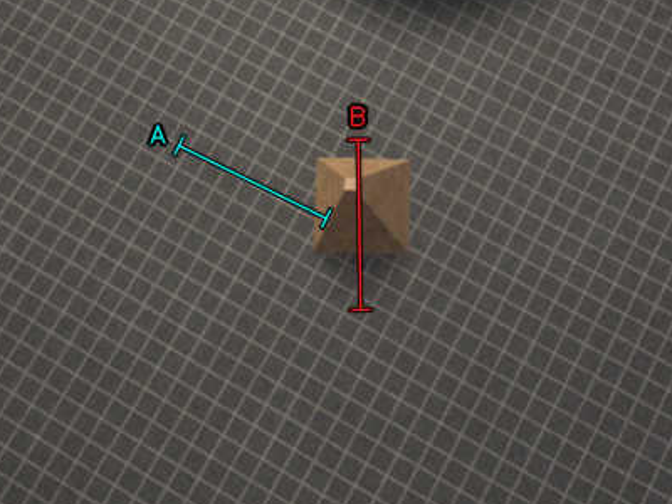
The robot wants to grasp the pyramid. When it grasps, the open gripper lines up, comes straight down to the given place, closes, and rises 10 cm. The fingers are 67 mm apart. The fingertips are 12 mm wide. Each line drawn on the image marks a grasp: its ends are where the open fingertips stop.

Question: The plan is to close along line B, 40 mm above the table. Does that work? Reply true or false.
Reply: true
